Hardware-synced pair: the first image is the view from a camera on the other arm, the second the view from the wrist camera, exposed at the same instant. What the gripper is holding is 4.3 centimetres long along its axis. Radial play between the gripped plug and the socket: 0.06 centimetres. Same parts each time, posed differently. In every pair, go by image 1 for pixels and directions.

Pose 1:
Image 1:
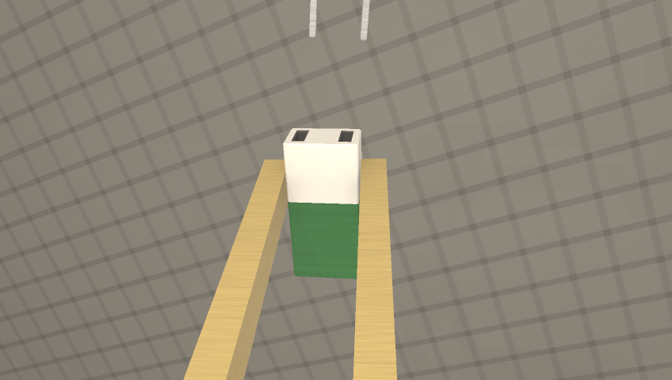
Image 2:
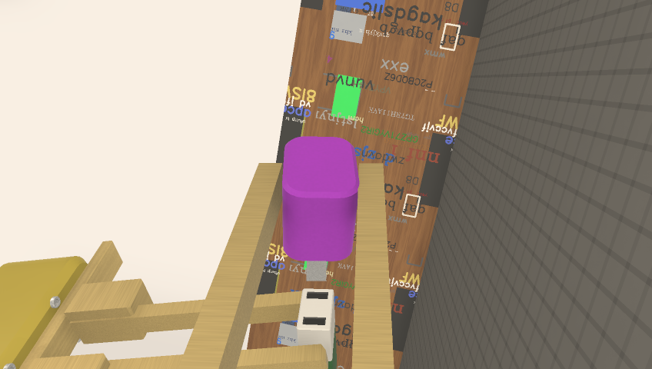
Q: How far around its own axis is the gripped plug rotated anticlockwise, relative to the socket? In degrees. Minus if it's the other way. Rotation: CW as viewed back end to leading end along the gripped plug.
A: 6
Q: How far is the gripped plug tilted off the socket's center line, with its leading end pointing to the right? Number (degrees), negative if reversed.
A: -5
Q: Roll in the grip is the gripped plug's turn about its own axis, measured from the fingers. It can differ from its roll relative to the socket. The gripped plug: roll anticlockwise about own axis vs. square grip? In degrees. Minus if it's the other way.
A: 6
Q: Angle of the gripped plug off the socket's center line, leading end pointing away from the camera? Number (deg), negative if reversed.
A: -5
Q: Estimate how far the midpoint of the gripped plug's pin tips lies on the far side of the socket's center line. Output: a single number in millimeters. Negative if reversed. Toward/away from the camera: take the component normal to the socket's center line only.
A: 1.0
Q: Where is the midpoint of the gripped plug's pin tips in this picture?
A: [337, 37]

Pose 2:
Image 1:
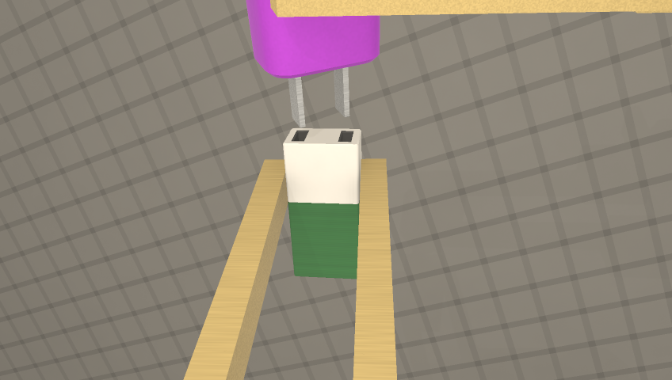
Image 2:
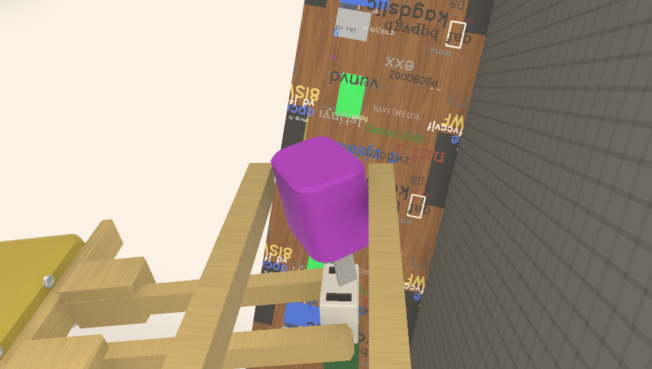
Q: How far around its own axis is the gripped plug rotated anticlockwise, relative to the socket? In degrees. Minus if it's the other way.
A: 29
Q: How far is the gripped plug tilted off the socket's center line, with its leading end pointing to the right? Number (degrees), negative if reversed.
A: 1
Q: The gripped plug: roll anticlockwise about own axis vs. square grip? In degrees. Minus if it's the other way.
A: 29
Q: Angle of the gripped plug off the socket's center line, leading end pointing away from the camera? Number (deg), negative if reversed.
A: 8
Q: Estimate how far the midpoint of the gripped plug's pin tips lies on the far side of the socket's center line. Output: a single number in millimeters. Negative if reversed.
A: 0.0
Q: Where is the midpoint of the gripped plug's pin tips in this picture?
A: [321, 118]

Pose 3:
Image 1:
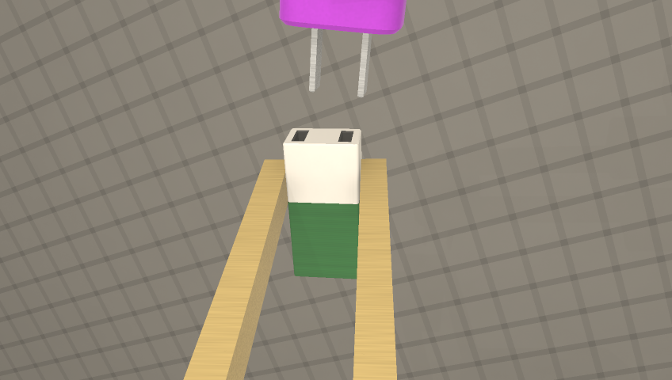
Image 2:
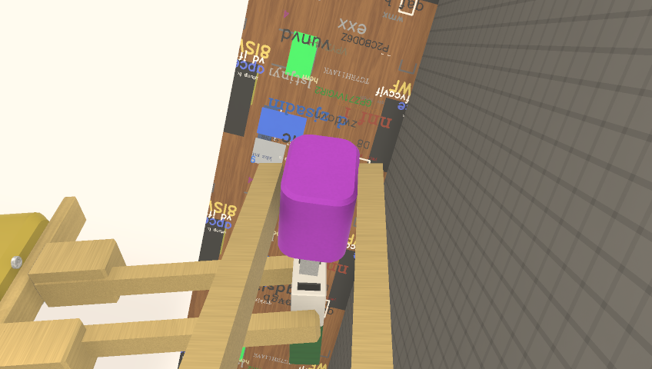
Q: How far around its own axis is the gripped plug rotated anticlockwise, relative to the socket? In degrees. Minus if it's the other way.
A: -4
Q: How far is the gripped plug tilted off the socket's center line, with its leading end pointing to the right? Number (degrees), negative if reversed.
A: -6
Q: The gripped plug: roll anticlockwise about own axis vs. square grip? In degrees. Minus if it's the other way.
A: -1
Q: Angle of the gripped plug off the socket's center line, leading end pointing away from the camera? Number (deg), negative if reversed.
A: -1
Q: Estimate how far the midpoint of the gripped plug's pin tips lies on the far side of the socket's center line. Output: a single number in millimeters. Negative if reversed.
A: -0.7
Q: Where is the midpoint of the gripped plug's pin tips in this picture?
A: [338, 92]

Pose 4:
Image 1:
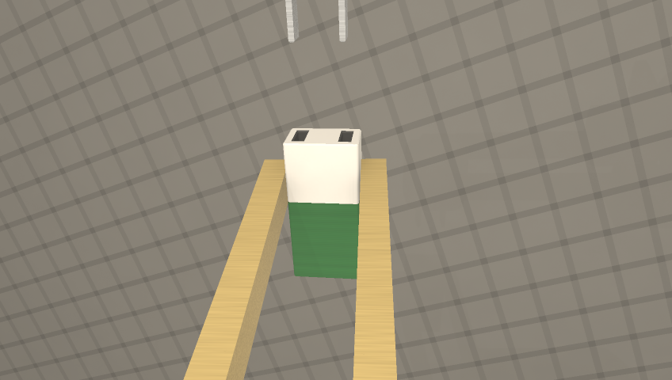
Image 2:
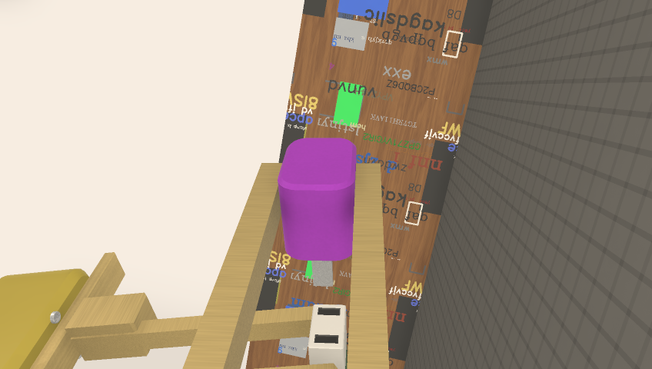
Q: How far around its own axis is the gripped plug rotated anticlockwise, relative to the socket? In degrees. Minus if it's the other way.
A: 0
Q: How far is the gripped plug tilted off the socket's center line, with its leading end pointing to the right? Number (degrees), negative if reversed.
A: 0
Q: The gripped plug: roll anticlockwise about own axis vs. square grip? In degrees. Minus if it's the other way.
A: 0
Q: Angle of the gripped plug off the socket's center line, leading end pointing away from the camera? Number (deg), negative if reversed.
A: 0
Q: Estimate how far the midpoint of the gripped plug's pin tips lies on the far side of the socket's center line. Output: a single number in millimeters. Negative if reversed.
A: 0.0
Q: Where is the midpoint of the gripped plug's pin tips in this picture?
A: [318, 40]

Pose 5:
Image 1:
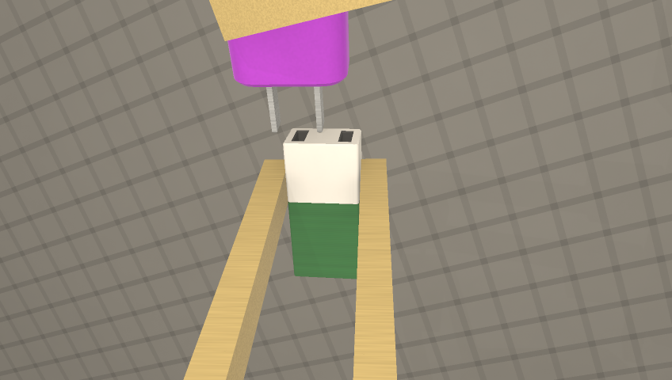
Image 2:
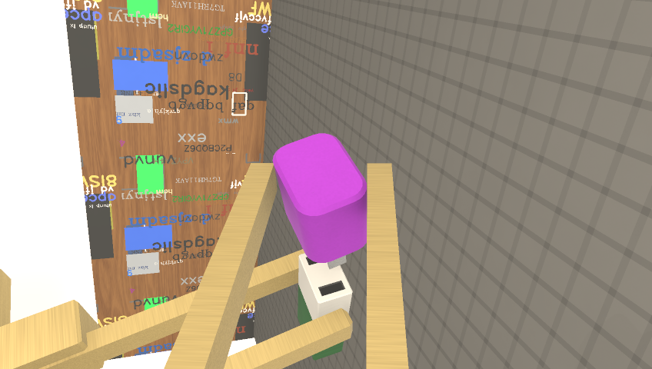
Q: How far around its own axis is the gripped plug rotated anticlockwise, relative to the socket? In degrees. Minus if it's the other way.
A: 2
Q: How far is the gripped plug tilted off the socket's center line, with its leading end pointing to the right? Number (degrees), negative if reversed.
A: 1
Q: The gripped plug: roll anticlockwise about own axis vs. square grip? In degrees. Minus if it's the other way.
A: 27
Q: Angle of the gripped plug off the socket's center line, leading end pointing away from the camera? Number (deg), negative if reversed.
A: 9
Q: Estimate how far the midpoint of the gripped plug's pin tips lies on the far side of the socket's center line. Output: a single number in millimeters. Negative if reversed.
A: 6.0
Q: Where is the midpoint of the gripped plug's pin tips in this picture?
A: [298, 127]

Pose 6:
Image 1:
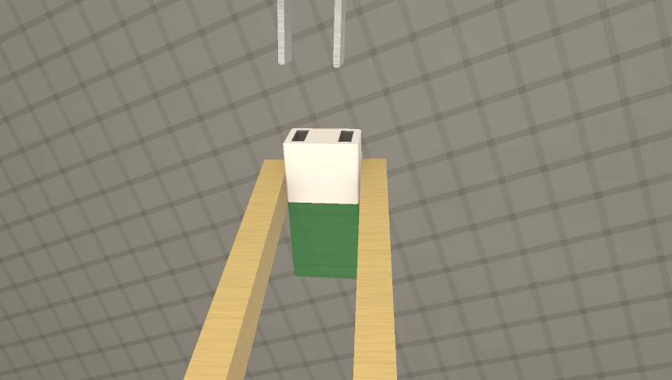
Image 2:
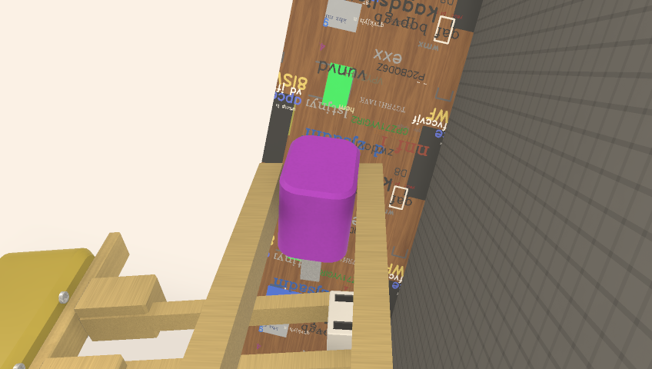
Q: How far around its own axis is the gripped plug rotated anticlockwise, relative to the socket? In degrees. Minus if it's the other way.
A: -3
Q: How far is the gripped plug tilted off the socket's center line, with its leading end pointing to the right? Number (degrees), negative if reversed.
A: -4
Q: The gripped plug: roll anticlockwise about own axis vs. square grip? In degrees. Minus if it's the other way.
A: -2
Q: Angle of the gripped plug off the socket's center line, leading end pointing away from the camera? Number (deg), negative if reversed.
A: -4
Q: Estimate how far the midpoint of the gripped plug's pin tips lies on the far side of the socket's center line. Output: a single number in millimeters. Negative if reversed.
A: -11.8
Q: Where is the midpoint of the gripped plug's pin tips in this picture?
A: [311, 64]
